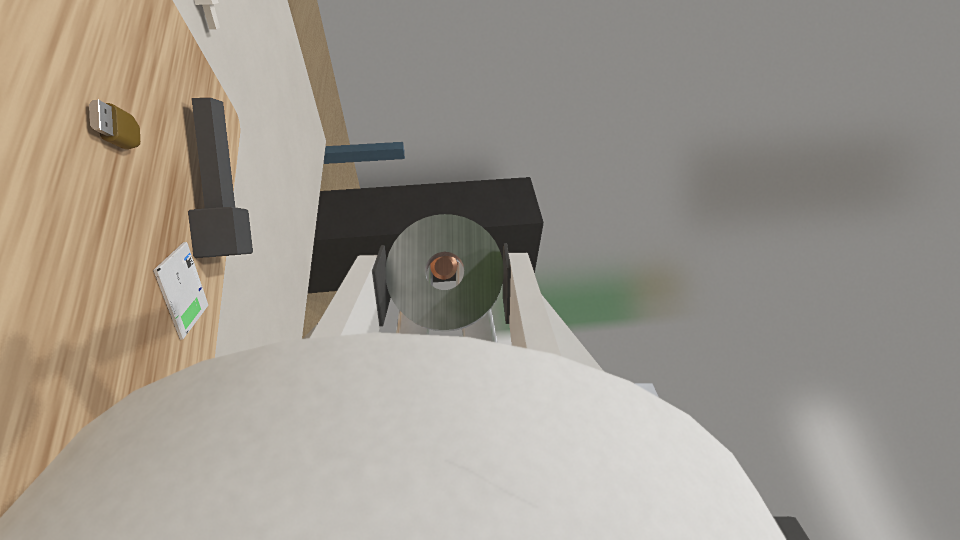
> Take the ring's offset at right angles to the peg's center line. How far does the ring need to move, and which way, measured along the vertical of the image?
1.6 mm toward the top
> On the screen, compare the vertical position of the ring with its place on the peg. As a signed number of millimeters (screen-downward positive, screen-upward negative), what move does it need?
-1.6 mm
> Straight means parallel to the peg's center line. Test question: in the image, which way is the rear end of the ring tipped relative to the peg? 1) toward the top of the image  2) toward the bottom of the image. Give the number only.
1
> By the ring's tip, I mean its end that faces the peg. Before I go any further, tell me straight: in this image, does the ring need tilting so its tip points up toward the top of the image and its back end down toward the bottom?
Yes
